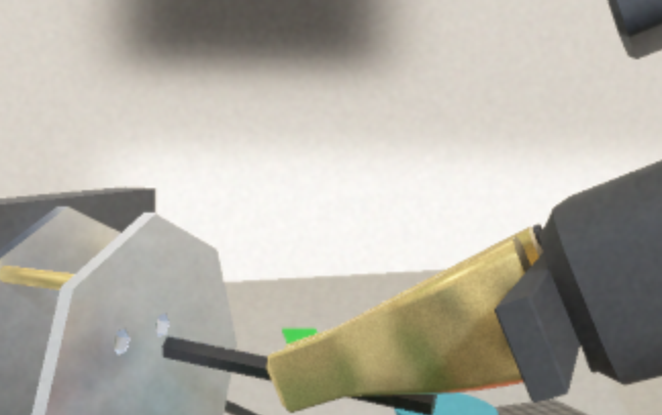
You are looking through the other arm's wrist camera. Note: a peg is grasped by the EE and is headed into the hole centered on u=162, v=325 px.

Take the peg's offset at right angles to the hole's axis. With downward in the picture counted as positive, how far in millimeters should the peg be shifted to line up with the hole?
-6 mm
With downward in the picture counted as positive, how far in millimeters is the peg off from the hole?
+6 mm
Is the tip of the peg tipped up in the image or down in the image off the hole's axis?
up
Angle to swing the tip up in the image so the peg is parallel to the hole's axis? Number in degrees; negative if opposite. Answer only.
-2.2
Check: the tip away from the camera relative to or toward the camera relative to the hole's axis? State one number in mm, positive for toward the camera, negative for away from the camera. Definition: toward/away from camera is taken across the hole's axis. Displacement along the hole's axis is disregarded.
7
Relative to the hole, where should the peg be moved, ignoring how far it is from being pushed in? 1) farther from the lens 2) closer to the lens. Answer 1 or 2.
1
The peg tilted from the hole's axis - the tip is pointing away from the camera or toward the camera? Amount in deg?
toward, 2.3 degrees
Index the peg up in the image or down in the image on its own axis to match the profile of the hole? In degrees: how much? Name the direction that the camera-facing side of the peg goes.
Unclear from this view: somewhere between 8.0 degrees down and 46.0 degrees down. I'd look again from closer, or from another side.
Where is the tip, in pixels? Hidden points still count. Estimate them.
[167, 346]
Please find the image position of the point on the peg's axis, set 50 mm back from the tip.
[325, 380]
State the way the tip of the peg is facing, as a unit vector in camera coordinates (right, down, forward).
[-0.90, -0.15, 0.40]
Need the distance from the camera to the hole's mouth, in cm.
22.9 cm
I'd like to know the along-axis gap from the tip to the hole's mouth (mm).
7 mm
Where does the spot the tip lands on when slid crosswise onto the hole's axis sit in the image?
[182, 328]
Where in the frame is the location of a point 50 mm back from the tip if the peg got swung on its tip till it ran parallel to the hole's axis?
[324, 373]
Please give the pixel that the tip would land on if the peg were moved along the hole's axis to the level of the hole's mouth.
[147, 343]
